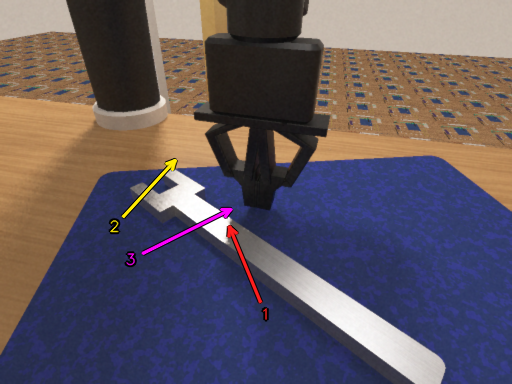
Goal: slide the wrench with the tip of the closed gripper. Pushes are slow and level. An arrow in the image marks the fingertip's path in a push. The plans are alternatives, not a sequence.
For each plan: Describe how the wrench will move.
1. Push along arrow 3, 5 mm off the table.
It slides, and turns clockwise by about 20° (seen from above).
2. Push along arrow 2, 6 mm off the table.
It slides, and turns clockwise by about 20° (seen from above).
